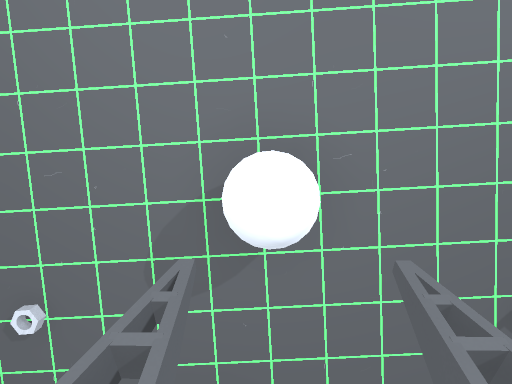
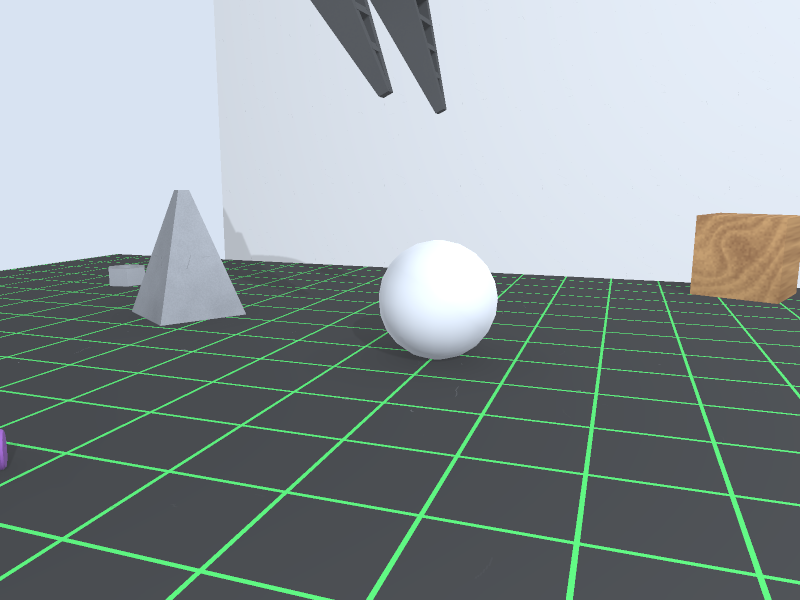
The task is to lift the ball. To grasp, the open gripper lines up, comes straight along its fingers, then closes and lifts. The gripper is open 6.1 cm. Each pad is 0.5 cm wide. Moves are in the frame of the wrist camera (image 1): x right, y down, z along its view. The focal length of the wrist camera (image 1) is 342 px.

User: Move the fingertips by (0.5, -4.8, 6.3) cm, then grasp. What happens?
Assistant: The fingers miss it, and close on air.
